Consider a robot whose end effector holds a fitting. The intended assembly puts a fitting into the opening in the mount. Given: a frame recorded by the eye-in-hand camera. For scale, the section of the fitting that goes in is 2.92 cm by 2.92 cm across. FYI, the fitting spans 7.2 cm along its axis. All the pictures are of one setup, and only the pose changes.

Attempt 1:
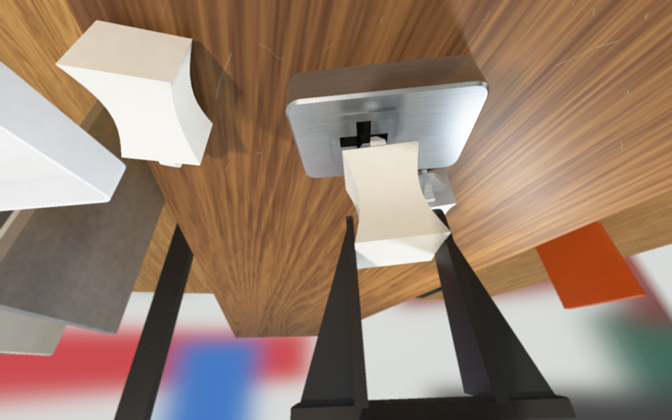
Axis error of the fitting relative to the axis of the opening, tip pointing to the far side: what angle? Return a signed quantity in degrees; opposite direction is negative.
-1
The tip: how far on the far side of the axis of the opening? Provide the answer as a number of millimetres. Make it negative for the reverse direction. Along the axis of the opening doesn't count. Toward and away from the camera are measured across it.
4
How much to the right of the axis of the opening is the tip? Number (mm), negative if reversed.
6
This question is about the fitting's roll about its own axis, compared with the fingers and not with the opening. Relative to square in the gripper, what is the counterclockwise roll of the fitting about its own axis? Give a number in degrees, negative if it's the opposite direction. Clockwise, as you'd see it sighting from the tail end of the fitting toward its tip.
0
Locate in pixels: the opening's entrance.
(363, 140)
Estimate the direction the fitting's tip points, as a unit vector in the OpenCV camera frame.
[-0.09, -0.86, 0.50]

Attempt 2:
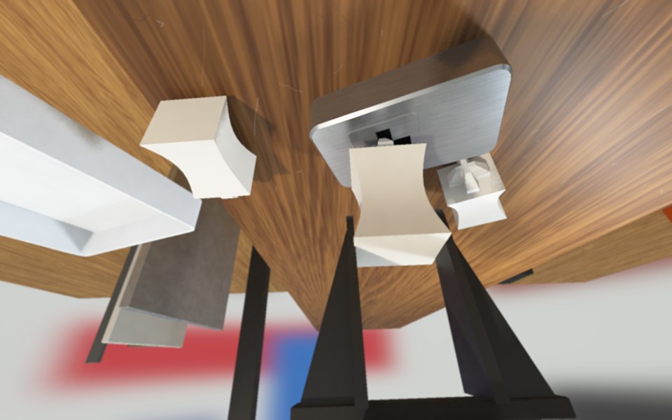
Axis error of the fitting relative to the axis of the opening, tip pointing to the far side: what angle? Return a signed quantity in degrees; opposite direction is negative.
3
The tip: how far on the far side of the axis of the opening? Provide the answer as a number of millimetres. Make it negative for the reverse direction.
-2
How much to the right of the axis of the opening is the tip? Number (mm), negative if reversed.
-3
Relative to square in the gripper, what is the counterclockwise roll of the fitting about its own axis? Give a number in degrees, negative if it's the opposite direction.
0
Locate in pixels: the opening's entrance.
(387, 146)
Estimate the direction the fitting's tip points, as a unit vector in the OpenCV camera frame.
[-0.01, -0.84, 0.54]

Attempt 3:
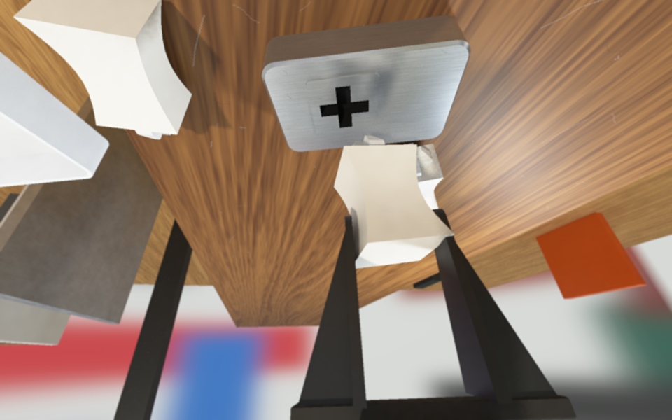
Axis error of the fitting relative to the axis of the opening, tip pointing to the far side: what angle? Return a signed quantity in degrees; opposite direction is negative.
-2
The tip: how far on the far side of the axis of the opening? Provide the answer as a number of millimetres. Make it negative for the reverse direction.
14
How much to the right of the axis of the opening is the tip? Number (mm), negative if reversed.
10
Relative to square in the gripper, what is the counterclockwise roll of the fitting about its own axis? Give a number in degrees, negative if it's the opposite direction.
-14
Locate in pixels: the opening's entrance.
(344, 108)
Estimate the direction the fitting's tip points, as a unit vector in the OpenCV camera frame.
[-0.17, -0.87, 0.46]

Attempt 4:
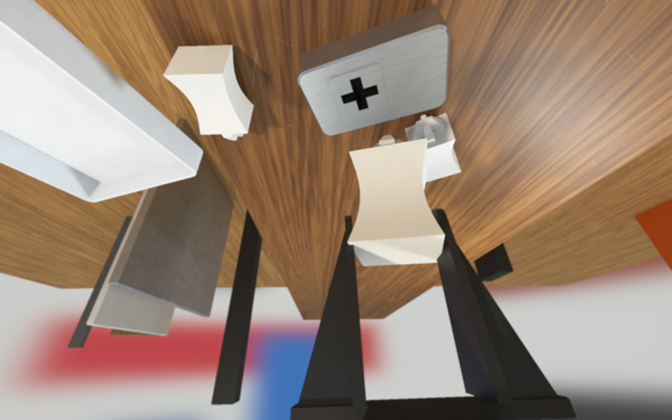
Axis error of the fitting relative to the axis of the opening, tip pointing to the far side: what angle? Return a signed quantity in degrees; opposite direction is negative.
0
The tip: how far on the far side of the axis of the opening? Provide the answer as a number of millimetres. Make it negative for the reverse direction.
-11
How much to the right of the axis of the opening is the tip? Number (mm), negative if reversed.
15
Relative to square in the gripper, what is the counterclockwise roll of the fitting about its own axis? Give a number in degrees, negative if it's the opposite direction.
12
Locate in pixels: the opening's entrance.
(359, 94)
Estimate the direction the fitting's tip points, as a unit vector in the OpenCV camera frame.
[0.04, -0.87, 0.49]

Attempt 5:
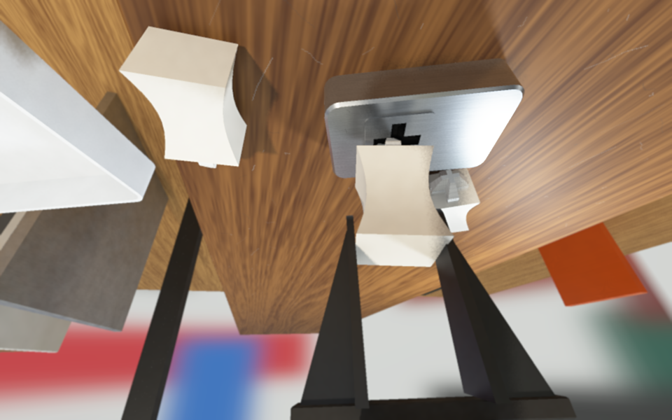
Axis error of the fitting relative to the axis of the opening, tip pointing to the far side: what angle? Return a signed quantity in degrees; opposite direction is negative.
3
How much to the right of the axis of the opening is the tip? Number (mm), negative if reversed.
-5
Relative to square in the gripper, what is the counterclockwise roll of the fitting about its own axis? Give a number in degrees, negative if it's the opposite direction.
-3
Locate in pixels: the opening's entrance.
(396, 141)
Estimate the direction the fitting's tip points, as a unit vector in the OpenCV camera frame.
[0.05, -0.85, 0.53]

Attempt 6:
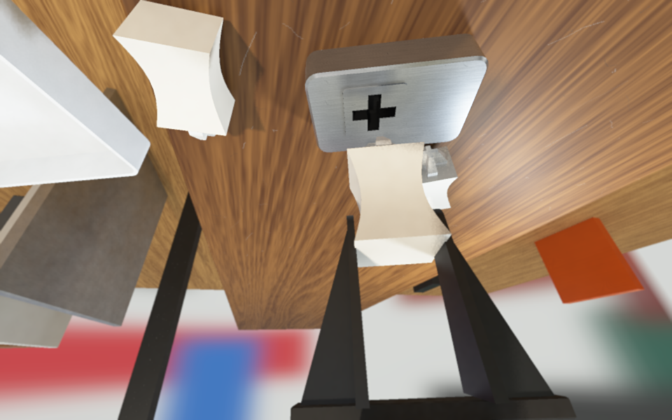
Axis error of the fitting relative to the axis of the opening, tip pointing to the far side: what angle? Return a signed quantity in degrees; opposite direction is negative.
0
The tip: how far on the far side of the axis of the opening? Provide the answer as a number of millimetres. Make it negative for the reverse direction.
0
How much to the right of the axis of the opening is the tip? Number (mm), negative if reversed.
0
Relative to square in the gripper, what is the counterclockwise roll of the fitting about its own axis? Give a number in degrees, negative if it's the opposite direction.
0
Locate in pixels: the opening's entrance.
(373, 113)
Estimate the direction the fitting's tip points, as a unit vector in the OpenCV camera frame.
[-0.04, -0.86, 0.50]

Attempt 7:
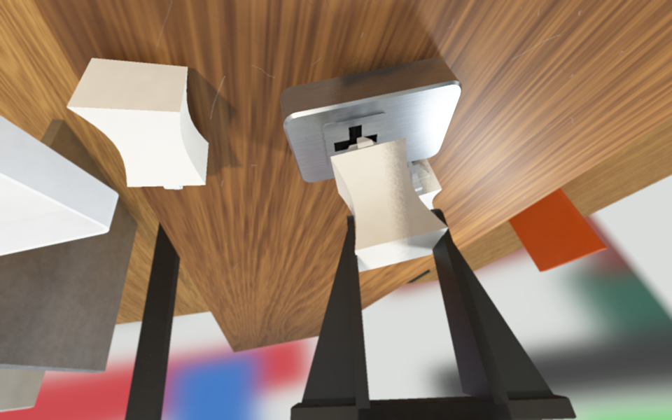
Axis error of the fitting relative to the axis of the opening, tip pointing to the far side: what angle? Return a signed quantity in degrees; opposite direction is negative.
-1
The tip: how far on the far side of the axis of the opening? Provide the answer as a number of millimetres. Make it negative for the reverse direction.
-9
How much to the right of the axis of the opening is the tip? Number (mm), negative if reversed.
2
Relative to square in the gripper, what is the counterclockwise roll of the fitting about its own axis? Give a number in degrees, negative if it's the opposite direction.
2
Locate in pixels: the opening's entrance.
(355, 143)
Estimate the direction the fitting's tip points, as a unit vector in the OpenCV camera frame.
[-0.21, -0.85, 0.48]

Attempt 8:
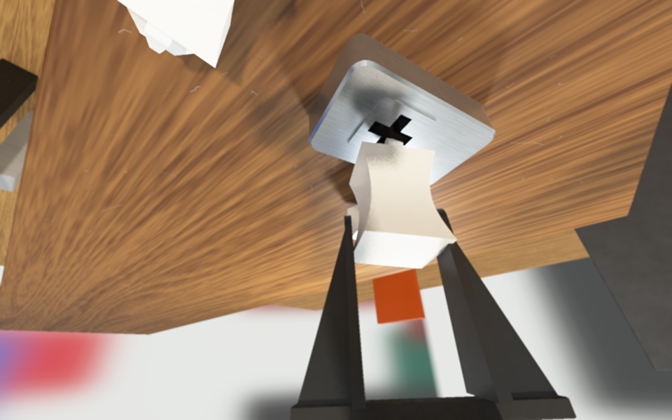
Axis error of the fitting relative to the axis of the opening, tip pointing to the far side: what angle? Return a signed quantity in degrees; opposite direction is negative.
3
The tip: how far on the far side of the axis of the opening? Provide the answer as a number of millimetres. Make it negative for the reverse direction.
4
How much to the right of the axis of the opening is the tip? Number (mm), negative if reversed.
-4
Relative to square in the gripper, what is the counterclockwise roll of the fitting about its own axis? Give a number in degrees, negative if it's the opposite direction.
-13
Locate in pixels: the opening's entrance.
(390, 134)
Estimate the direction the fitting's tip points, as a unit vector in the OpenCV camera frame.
[0.03, -0.84, 0.54]
